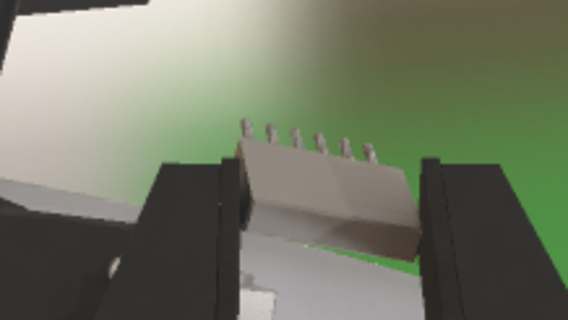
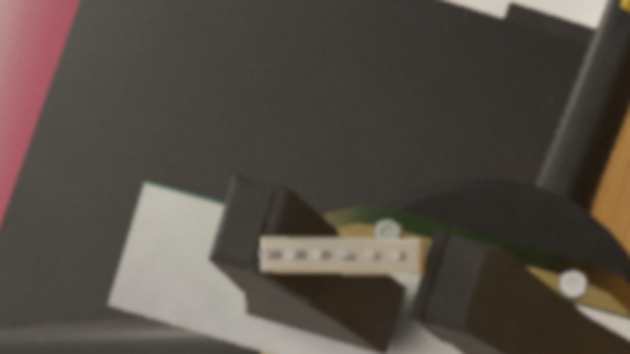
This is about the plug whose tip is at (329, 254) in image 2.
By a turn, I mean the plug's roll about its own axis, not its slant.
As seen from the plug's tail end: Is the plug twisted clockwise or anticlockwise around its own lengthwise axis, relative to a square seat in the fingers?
clockwise
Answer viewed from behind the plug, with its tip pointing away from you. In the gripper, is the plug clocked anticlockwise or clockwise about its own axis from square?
clockwise
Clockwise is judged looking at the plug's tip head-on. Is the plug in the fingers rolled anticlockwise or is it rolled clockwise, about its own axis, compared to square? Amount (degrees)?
15 degrees anticlockwise
